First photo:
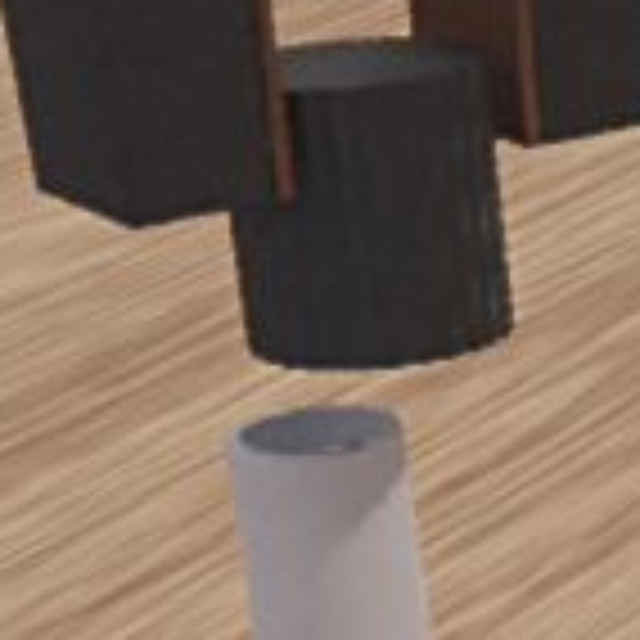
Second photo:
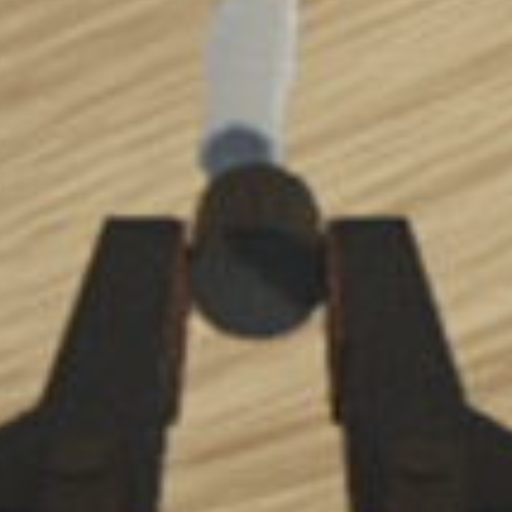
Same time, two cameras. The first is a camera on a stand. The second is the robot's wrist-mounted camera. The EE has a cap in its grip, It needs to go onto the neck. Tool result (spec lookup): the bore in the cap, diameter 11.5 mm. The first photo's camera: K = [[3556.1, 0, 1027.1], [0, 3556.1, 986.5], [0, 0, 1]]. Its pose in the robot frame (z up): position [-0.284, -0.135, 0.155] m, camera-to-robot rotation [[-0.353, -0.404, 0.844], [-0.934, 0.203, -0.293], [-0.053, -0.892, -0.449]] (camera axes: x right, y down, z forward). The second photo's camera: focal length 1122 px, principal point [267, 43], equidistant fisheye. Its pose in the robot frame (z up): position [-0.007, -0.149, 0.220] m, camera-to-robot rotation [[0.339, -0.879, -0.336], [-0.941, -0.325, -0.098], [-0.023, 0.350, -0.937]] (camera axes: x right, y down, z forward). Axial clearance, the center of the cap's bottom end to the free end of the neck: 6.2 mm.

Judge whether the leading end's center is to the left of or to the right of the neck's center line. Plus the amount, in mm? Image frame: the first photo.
right, 4.9 mm

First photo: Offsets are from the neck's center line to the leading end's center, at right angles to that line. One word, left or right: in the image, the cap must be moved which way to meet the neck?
left
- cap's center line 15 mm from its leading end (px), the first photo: [350, 83]
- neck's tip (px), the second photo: [237, 158]
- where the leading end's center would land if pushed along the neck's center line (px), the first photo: [395, 435]
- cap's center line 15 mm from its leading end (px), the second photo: [256, 279]
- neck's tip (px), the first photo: [312, 429]
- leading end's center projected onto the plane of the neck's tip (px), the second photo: [258, 194]

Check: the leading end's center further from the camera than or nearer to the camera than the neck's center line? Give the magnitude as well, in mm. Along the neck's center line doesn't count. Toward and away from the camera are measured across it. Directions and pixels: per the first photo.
nearer, 3.3 mm

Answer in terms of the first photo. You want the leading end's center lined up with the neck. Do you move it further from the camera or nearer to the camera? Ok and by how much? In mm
further, 3.3 mm
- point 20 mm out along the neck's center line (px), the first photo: [263, 102]
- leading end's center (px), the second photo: [257, 217]
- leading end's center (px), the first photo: [382, 336]
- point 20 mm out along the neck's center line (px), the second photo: [228, 236]

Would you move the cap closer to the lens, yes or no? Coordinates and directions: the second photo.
Yes
